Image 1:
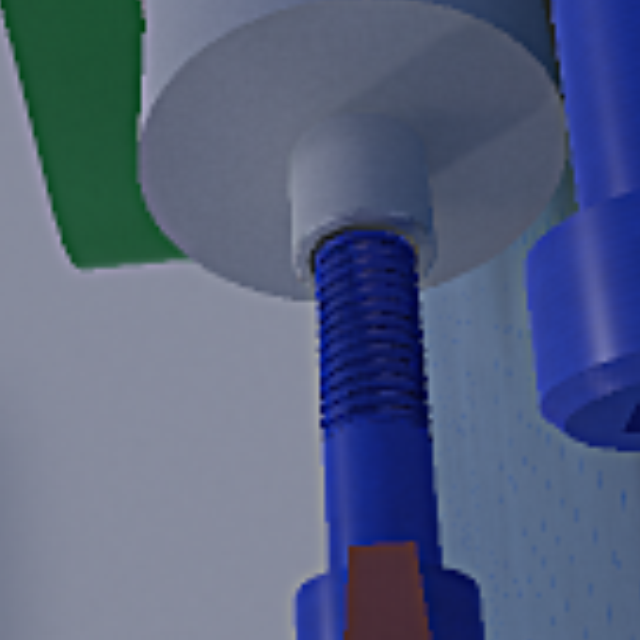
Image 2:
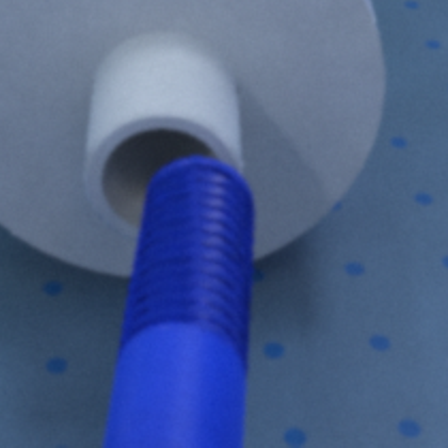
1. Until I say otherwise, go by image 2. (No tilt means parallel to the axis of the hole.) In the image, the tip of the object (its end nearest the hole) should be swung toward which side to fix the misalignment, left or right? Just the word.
left
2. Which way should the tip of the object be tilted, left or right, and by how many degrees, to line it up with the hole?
Left, 5 degrees
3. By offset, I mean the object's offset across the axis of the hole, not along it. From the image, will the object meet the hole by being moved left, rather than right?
Yes
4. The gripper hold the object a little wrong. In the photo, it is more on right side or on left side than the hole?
Right side
